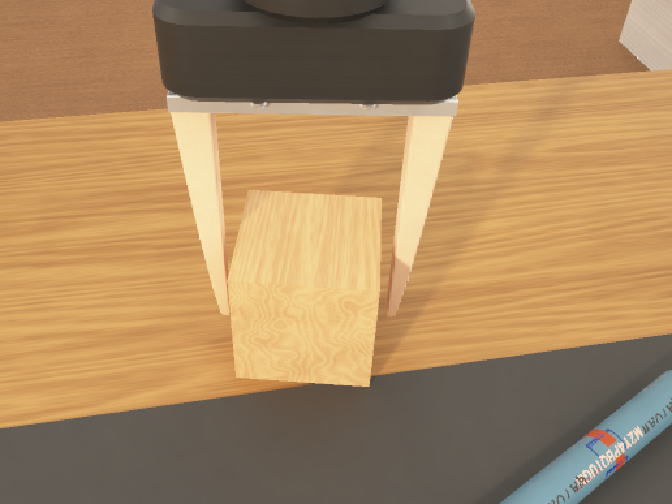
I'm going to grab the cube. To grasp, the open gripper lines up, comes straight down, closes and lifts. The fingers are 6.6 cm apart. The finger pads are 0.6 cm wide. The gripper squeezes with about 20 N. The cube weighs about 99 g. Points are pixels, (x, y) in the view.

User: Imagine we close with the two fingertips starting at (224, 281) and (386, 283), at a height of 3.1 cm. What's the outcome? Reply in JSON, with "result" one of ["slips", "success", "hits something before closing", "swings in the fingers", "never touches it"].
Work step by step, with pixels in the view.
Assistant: Way in: clear.
The fingers overlap it by 2.4 cm from their tips.
Width at the pads: 5.4 cm
Once gripped, the pads press on it about 5° from head-on.
Weight: about 99 g
Center of mass: (308, 287), 0.1 cm horizontally from the middle of where it's gripped
The pads can hold that.
Answer: {"result": "success"}
